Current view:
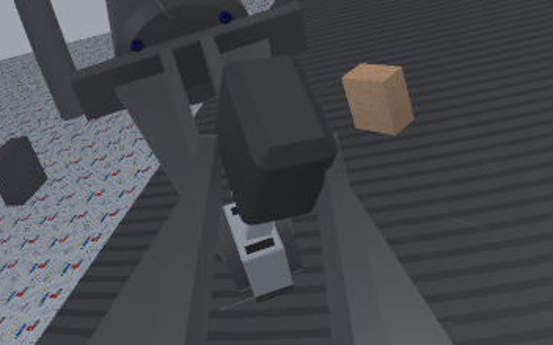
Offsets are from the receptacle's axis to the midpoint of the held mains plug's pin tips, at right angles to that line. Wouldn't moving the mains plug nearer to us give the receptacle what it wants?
Yes
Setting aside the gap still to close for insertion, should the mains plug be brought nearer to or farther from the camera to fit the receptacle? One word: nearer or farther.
nearer
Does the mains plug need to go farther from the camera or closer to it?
Closer to the camera, by 1.7 mm.
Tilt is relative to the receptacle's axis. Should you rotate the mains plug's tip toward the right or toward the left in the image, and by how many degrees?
Toward the right, 15°
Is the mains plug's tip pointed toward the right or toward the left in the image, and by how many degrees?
Toward the left, 15°
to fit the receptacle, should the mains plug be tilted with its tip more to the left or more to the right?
right
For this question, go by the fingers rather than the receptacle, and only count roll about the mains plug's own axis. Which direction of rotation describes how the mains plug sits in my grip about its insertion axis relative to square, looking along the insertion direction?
Counterclockwise
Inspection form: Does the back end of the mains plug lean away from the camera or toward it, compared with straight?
The back end leans 10° toward the camera.
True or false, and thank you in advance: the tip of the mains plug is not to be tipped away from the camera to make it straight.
True
